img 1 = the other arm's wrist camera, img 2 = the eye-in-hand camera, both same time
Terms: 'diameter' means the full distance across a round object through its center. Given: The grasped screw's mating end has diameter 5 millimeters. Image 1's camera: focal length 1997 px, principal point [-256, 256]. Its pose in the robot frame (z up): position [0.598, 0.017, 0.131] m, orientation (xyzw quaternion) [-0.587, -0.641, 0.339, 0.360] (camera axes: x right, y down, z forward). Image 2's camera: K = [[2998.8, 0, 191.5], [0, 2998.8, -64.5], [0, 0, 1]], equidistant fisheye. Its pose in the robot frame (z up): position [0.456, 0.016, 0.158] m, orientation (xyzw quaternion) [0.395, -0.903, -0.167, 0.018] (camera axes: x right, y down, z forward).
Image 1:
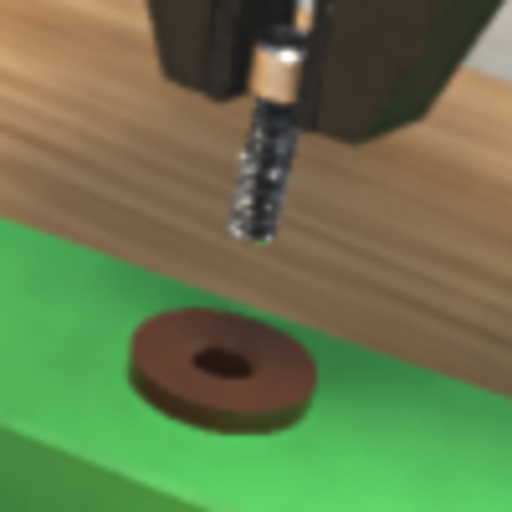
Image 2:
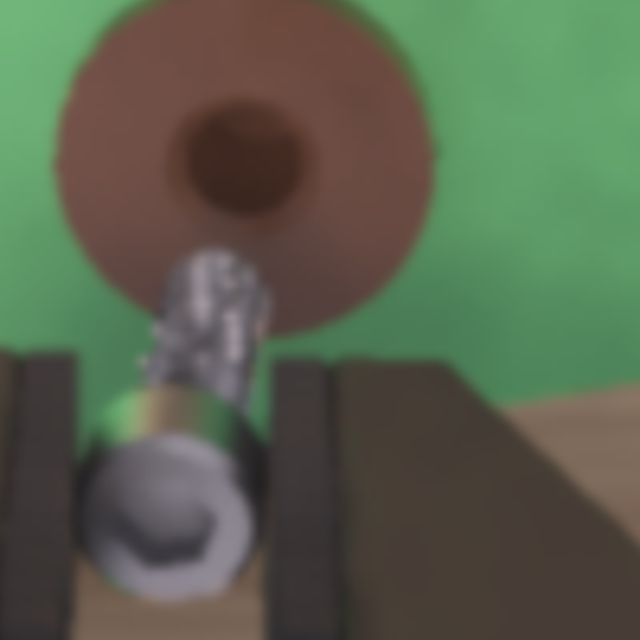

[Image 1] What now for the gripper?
It's lined up and straight, so slide it straight in.
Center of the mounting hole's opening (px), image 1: [223, 357]
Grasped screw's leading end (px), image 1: [251, 231]
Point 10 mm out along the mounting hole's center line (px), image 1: [241, 276]
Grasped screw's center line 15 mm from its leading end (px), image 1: [282, 98]
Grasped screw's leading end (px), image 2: [215, 298]
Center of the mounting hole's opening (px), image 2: [242, 169]
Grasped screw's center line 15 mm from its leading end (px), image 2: [181, 452]
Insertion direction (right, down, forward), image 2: [0.10, -0.32, 0.94]
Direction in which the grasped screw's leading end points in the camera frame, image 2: [0.10, -0.32, 0.94]
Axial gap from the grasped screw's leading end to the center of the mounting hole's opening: 1.5 cm
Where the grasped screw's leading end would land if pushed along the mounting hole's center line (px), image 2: [243, 169]
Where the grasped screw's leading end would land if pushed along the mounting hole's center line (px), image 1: [223, 357]
